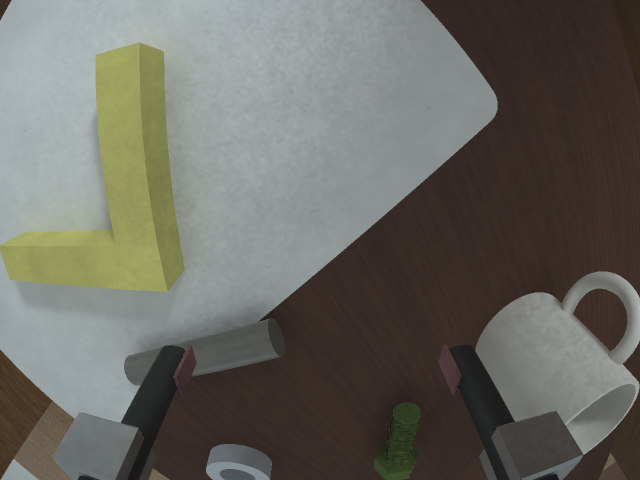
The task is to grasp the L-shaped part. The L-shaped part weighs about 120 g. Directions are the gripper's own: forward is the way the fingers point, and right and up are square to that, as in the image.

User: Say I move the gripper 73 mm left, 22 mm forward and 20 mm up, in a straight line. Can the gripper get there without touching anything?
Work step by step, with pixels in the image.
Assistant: Path of the gripper's tip: (317, 359) to (145, 277)
Height above the table: 64 mm to 41 mm
Nothing is in the way.
Answer: Yes.

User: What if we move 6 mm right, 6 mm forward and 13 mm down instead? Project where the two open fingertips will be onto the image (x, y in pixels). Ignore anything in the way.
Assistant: (220, 371) and (444, 367)

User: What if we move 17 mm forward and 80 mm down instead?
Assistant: (236, 437) and (399, 437)

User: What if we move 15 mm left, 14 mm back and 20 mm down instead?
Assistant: (161, 411) and (400, 420)

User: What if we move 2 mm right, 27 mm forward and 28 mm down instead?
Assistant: (226, 361) and (415, 360)

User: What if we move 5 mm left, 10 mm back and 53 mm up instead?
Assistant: (135, 230) and (467, 229)

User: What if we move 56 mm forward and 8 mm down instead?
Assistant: (230, 295) and (404, 295)

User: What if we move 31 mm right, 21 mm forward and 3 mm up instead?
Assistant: (280, 319) and (489, 311)
